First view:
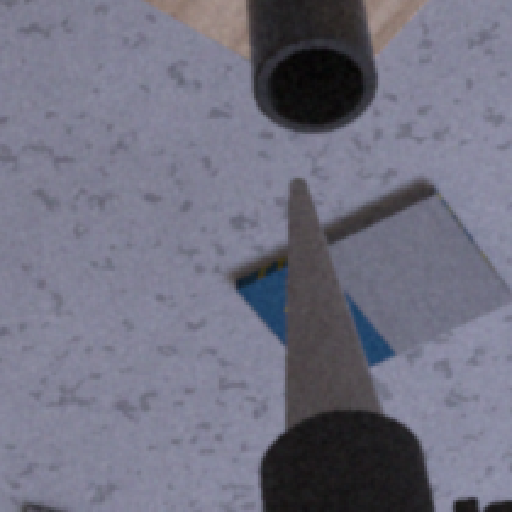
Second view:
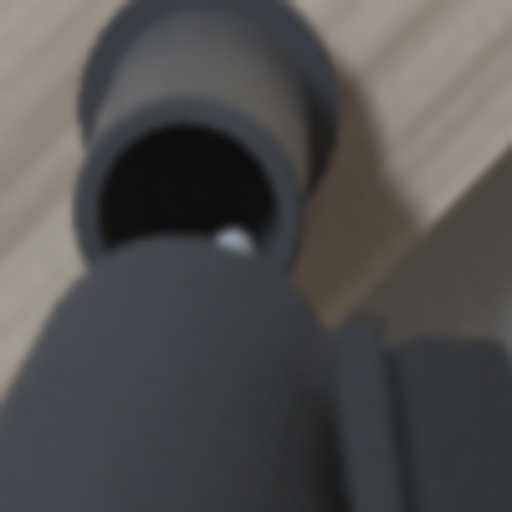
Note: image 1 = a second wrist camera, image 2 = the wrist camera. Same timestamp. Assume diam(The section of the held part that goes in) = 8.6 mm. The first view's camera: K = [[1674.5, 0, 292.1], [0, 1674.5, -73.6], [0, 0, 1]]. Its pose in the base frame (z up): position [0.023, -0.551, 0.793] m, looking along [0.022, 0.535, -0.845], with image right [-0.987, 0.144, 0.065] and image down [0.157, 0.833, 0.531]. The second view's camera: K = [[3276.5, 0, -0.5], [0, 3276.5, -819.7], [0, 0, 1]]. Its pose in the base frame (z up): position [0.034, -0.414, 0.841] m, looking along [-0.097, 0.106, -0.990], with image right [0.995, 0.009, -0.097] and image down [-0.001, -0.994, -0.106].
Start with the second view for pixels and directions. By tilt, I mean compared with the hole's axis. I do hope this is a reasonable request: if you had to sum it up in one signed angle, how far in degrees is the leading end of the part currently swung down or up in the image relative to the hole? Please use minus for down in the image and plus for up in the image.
-2°
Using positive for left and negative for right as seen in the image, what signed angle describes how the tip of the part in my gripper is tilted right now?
-2°
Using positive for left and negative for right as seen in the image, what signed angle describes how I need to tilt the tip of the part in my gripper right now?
2°
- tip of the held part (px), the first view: (297, 185)
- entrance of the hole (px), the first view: (315, 87)
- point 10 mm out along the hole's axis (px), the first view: (324, 153)
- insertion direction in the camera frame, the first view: [-0.07, -0.53, 0.84]
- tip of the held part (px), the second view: (234, 251)
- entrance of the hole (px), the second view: (187, 215)
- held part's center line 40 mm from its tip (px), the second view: (168, 456)
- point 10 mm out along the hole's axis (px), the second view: (179, 257)
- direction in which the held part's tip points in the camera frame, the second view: [0.13, 0.13, 0.98]
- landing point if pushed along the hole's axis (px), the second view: (240, 198)
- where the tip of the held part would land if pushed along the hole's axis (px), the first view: (288, 99)
